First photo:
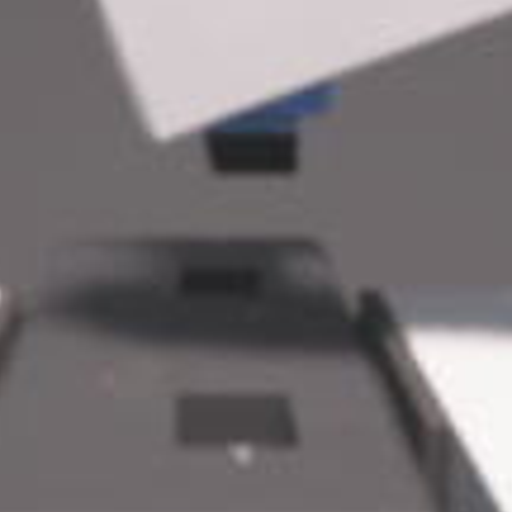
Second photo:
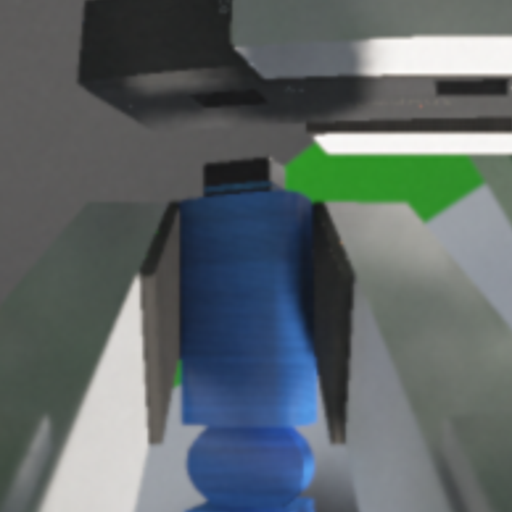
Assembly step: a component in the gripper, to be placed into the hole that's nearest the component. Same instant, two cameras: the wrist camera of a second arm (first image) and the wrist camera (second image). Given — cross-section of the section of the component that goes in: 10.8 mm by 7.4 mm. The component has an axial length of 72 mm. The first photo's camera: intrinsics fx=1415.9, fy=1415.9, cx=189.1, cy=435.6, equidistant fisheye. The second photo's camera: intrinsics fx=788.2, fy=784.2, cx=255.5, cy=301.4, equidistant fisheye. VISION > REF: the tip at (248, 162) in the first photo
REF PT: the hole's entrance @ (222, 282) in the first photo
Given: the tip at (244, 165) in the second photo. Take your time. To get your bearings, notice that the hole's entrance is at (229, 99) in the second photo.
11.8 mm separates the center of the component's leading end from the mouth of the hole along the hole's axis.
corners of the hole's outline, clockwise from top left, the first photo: (180, 268), (261, 269), (267, 297), (179, 297)
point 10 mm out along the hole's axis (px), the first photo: (222, 176)
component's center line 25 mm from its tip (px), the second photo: (247, 325)
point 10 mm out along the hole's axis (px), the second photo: (227, 158)
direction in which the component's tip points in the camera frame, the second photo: [-0.02, -1.00, 0.07]
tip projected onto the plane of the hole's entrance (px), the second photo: (246, 93)
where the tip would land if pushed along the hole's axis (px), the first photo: (247, 292)
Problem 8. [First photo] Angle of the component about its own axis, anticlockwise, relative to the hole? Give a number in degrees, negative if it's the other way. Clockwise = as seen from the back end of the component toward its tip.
2
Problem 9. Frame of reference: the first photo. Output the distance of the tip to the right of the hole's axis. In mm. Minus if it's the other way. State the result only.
2.3
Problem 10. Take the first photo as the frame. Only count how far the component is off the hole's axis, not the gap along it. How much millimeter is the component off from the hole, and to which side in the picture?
2.3 mm to the right
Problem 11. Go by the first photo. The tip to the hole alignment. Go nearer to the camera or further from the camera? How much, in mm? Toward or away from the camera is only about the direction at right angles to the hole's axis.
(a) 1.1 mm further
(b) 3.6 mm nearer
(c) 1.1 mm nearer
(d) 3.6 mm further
d
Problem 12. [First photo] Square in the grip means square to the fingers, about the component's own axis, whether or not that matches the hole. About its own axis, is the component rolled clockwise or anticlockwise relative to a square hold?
anticlockwise
